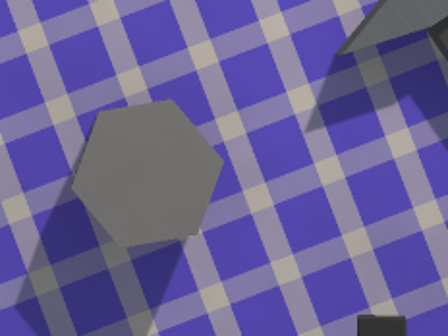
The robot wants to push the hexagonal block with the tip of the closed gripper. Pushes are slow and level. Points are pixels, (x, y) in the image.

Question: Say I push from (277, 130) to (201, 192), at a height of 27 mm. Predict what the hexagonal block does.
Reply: It slides, and turns clockwise by about 25° (seen from above).
